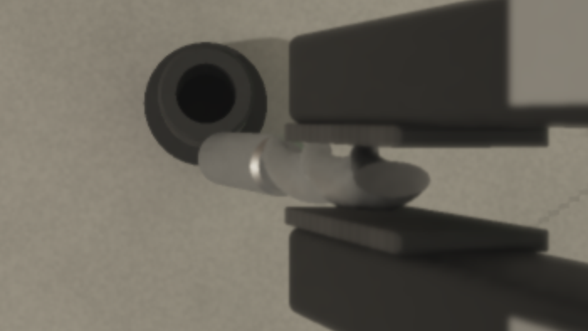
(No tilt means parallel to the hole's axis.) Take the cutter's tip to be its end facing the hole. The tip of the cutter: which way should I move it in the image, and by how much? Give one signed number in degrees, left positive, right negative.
-10°
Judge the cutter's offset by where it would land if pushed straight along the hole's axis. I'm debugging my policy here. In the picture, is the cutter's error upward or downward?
Downward
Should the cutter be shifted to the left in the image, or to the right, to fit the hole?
It should be shifted to the left.
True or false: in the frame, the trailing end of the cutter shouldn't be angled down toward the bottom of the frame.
True
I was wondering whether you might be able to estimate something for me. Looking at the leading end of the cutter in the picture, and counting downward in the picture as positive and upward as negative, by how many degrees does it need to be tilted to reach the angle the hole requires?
+3°
